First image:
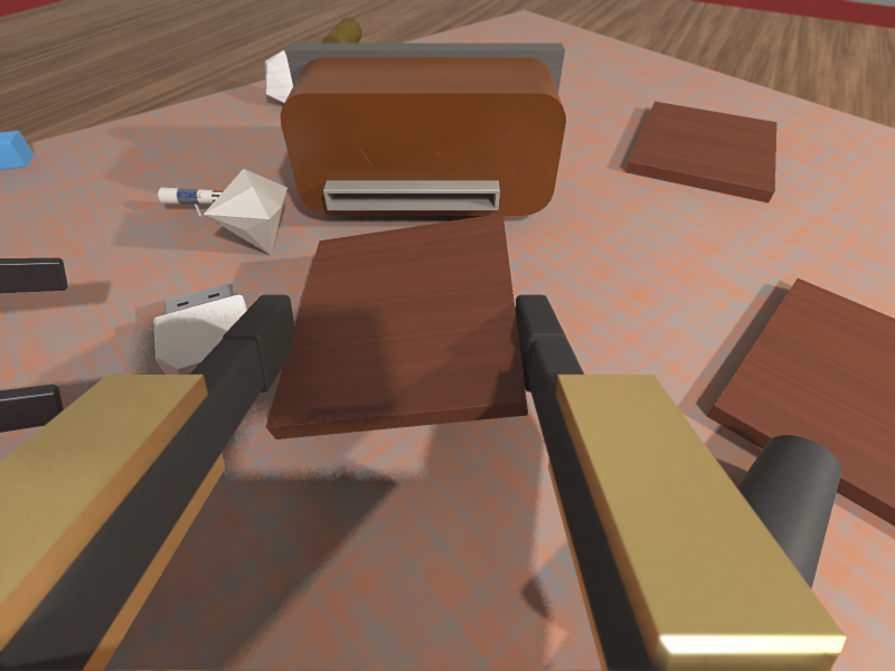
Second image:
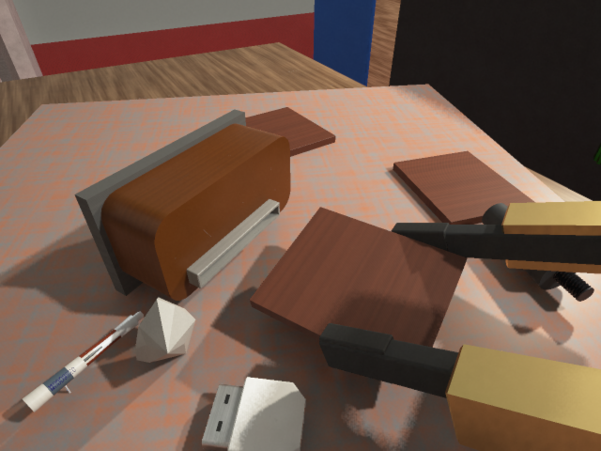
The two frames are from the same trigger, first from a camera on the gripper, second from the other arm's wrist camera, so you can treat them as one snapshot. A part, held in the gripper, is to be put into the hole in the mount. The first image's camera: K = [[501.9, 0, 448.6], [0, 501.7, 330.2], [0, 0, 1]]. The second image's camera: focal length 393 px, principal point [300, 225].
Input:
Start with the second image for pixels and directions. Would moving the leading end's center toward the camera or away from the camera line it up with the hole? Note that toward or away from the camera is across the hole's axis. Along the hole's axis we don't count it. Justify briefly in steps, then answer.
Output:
The second image: leading end at [288, 252], hole at [243, 241]
The first image: leading end at [410, 234], hole at [412, 200]
Let g be the gap along the axis, d the offset away from the second image's camera, and s the offset downward in the second image
s ≈ -3.9 mm
In the second image it looks 24.0 mm out along the axis: 0.86 g + 0.51 d + 0.01 s = 24.0
In the first image it looks 0.7 mm across the axis (right is positive): 0.76 d - 0.65 s = 0.7
Solving: g = 29.4 mm, d = -2.4 mm
Final answer: Away

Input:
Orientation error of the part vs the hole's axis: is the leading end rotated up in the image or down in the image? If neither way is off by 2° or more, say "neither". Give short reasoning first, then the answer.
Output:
Leading end at [288, 252]
50 mm back along its center line: [376, 289]
If it were straight, that would be at [376, 289]
The difference has a component of 0.0 px down in the image
At about 2.09 px/mm, that's 0.0 / 2.09 = 0.0 mm
Its tail end leans asin(0.0 / 50) = 0° that way
Final answer: neither

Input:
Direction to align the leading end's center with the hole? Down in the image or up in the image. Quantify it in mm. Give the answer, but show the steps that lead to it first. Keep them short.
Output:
Leading end at [288, 252], hole at [243, 241]
Gap along the axis ≈ 29.4 mm
Pushed straight in, it lands at [244, 234]
Its miss has a component of 6.9 px up in the image
Scale that way ≈ 1.78 px/mm
Offset = 6.9 / 1.78 = 3.9 mm
Final answer: 3.9 mm down

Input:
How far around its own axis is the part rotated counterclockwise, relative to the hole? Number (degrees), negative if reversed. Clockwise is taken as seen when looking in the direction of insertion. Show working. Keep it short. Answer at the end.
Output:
Across its leading end, its midline runs from [250, 303] to [320, 210]
Matched to the hole, that would run from [248, 295] to [320, 218]
So it's rolled about 10° counterclockwise
Final answer: 10

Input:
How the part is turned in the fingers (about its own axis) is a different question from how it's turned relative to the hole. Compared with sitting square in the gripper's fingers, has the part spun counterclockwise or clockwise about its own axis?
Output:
Counterclockwise
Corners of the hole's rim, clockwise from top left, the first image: [327, 193], [495, 193], [494, 207], [330, 207]
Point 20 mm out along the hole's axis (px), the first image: [409, 228]
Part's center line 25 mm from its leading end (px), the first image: [407, 278]
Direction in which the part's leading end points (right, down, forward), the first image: [0.00, -0.73, 0.68]
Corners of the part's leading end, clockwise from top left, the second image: [320, 206], [320, 214], [251, 306], [249, 299]
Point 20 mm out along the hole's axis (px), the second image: [273, 254]
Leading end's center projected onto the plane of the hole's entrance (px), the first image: [414, 191]

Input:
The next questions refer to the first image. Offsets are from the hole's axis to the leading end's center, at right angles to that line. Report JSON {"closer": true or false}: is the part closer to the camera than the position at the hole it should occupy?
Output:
{"closer": true}
